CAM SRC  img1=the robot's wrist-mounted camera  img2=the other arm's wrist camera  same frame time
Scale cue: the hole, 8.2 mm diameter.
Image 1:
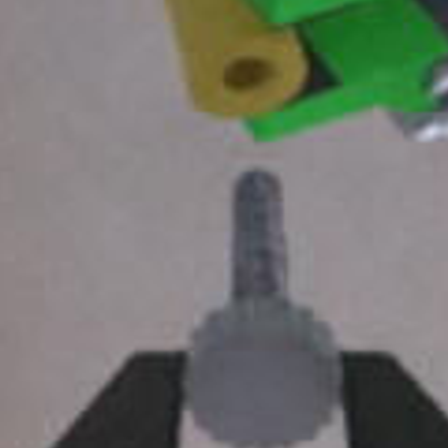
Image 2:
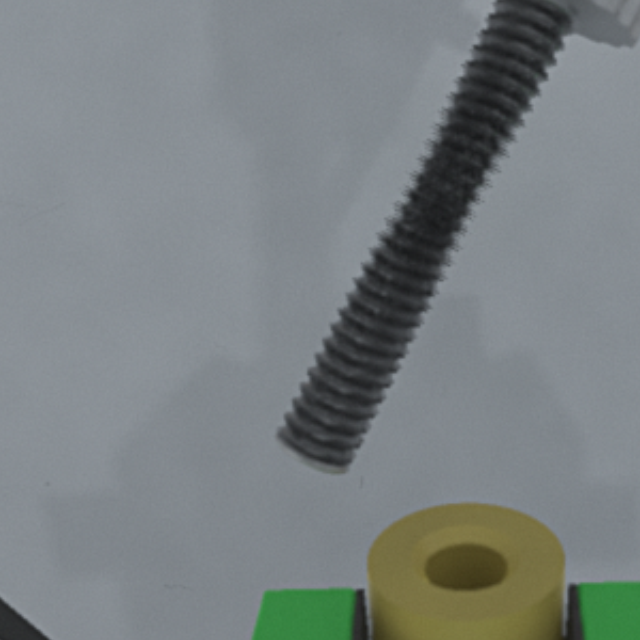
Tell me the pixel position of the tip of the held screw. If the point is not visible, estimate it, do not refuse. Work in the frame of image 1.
[257, 188]
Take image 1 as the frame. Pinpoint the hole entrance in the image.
[247, 80]
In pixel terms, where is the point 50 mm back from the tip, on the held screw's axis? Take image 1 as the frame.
[262, 371]
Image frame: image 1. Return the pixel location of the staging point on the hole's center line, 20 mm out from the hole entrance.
[278, 179]
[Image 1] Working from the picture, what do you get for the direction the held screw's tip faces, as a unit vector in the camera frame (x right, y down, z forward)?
[0.02, -0.64, 0.77]
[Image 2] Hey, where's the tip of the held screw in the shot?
[310, 454]
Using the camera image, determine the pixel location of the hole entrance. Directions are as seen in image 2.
[465, 556]
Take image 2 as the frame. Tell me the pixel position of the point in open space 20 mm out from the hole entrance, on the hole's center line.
[462, 368]
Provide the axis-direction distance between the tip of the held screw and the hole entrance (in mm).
11.4 mm
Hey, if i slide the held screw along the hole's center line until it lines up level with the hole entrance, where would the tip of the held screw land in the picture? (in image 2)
[318, 558]
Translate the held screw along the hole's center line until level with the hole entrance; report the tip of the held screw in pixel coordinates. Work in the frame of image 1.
[241, 135]
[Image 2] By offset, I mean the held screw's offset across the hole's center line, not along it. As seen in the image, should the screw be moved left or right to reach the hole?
Right
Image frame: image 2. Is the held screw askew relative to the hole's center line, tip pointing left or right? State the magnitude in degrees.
Left, 29°
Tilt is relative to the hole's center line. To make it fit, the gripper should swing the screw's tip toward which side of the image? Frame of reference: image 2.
Right
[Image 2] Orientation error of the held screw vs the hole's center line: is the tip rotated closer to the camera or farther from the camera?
Closer
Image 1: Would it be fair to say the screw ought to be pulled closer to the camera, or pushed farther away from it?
pulled
